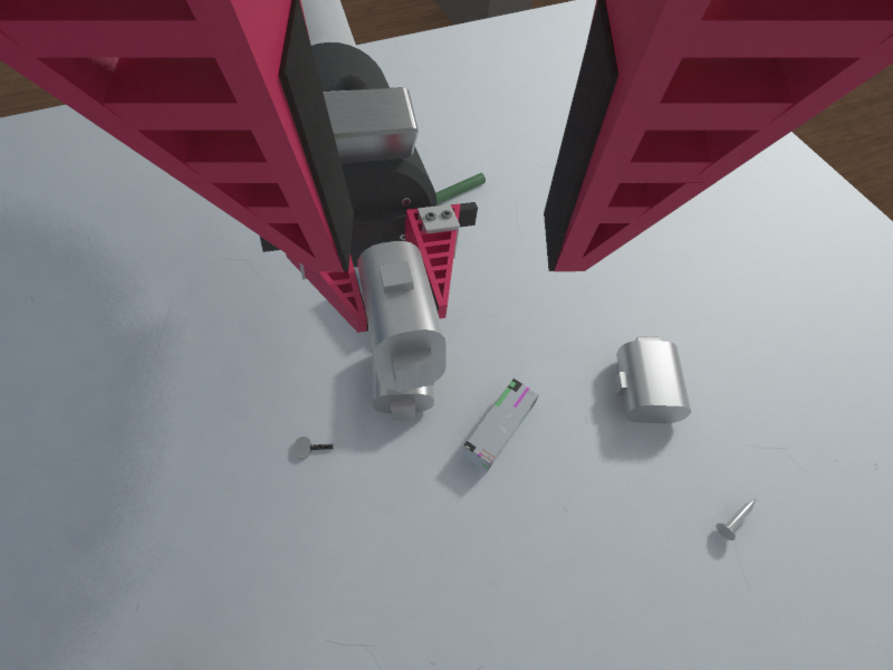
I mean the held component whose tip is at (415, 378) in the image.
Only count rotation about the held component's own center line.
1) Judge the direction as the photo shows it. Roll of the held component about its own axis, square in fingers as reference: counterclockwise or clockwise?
Counterclockwise

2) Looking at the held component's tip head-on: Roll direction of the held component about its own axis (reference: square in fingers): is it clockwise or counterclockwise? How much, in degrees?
Counterclockwise, 5°
